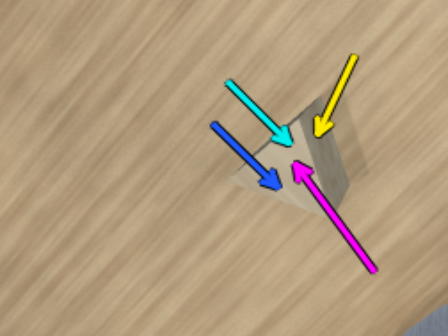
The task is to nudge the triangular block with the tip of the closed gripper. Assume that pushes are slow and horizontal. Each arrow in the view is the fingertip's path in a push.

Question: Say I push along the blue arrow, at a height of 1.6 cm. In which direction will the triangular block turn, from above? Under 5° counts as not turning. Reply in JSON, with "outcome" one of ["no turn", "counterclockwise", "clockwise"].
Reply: {"outcome": "counterclockwise"}
